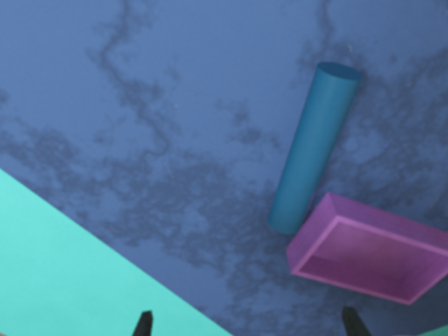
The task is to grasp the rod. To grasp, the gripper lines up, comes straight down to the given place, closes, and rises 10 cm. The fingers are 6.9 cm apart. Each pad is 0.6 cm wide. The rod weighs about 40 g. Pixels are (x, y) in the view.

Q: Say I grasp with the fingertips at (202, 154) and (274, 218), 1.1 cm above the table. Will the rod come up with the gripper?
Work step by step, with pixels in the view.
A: Way in: a finger hits the rod at (281, 230).
Answer: No
